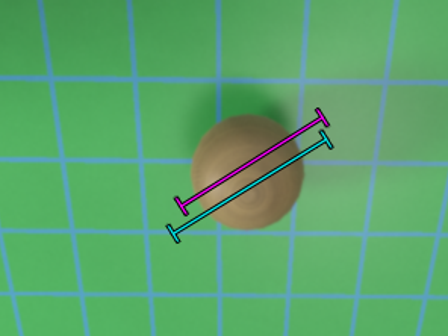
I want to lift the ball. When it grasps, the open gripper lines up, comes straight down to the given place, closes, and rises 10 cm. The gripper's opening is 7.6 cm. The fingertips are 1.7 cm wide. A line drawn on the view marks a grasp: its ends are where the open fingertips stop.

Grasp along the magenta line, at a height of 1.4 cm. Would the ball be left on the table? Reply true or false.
false
